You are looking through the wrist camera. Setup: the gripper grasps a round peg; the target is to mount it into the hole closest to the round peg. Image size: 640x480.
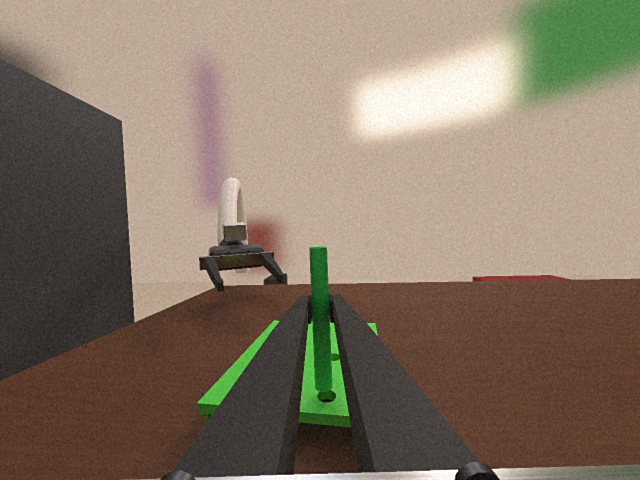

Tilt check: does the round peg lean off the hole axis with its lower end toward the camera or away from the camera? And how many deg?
0.0°

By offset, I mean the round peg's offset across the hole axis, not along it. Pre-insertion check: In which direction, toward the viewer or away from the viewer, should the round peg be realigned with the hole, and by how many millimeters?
Toward the viewer, 1.7 mm

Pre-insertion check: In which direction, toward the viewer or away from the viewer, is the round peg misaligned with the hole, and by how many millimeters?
Away from the viewer, 1.7 mm

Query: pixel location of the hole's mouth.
(326, 395)

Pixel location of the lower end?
(323, 387)

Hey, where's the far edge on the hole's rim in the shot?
(326, 389)

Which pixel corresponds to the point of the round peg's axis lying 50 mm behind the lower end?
(320, 305)

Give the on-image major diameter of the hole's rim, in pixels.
19 px

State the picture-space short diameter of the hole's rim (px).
13 px

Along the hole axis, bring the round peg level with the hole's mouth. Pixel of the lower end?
(324, 394)
